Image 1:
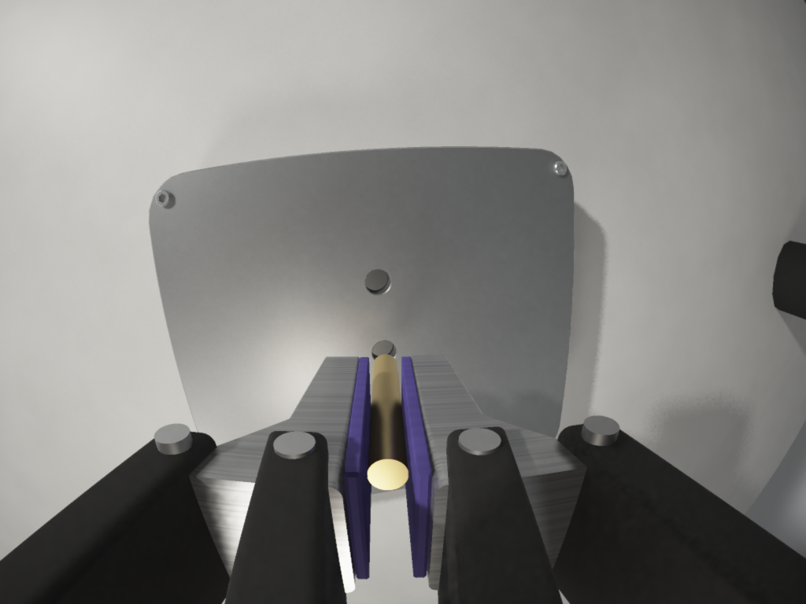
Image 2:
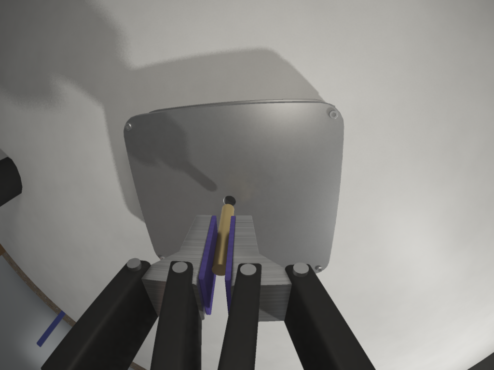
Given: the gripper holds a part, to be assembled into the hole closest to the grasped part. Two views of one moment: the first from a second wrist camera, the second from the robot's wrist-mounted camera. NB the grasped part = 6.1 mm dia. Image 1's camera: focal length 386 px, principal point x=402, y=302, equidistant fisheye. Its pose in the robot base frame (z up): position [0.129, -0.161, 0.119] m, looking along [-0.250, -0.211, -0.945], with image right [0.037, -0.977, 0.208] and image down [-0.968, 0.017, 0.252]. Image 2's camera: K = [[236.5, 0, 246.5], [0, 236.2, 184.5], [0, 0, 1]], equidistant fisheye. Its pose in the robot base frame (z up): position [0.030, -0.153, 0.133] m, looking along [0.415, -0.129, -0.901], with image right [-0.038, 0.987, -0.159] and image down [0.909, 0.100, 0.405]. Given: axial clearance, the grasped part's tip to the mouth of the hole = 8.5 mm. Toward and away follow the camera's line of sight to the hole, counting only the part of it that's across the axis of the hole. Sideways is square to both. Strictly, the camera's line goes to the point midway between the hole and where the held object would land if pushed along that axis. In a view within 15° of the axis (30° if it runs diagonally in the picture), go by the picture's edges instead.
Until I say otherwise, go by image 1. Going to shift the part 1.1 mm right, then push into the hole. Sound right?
No. Tilt the part's rear end 8.1 degrees right and 4.4 degrees away from the camera, pivoting on its leading end. Then make that move, and guide it straight in.
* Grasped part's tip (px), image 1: x=385, y=365
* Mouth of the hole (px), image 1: x=384, y=352
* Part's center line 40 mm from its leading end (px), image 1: x=387, y=467
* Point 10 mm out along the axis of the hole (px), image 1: x=391, y=367
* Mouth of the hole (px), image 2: x=229, y=201
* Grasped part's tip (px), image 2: x=228, y=209
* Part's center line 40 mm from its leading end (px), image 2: x=220, y=266
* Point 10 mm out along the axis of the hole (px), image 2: x=225, y=210
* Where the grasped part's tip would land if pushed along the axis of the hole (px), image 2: x=231, y=201
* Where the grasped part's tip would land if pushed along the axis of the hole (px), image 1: x=380, y=352
